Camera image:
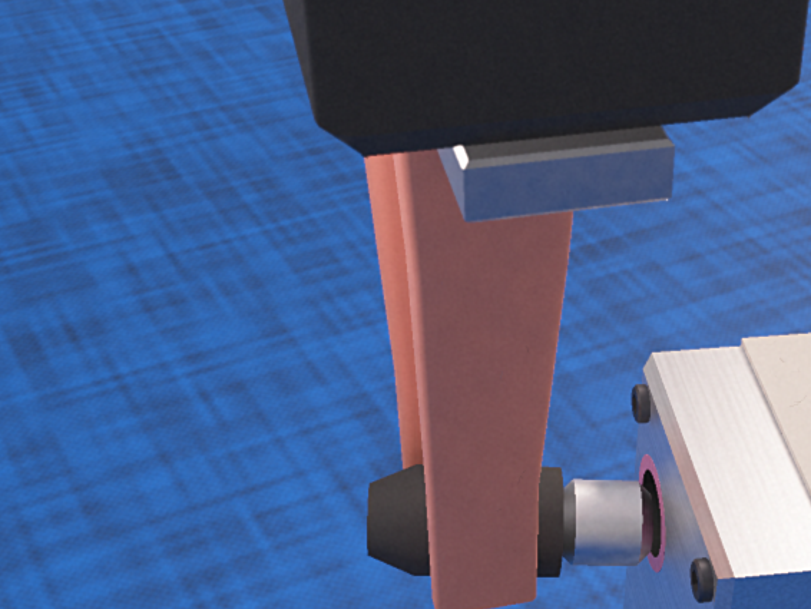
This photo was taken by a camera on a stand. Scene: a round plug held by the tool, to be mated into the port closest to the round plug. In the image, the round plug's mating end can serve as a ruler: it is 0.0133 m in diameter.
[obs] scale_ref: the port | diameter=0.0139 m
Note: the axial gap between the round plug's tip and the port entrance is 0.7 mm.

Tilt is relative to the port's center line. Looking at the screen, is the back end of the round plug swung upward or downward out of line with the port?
upward
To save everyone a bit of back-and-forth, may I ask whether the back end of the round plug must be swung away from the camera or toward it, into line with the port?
Toward
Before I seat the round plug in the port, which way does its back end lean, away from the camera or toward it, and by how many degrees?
Away from the camera, by 3.6 degrees.
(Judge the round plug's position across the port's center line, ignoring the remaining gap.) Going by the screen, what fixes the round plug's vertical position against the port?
Bring it higher
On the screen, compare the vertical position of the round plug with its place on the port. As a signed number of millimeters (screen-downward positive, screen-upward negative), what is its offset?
+2 mm
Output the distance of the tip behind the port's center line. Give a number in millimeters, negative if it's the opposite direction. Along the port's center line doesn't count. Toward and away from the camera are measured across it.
-1
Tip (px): [649, 523]
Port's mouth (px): [651, 513]
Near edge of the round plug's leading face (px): [653, 523]
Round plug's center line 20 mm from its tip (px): [520, 521]
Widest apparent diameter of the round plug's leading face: 59 px
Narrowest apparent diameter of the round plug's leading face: 8 px
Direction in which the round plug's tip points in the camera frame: [0.99, 0.02, 0.10]
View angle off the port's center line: 78.1°
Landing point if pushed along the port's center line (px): [653, 523]
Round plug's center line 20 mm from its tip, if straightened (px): [521, 535]
